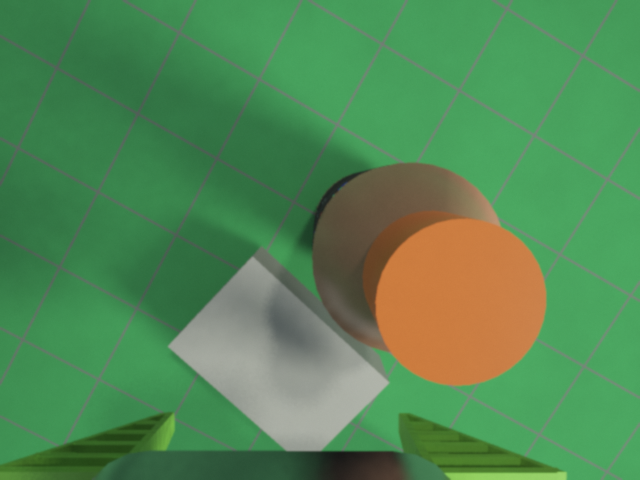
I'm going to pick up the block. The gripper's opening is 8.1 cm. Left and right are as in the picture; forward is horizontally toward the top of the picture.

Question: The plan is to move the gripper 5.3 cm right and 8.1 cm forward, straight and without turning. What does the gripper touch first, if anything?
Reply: The bottle

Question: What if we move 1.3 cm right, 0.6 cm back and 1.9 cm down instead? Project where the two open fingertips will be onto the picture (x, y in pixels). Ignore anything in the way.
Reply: (220, 413) and (421, 413)
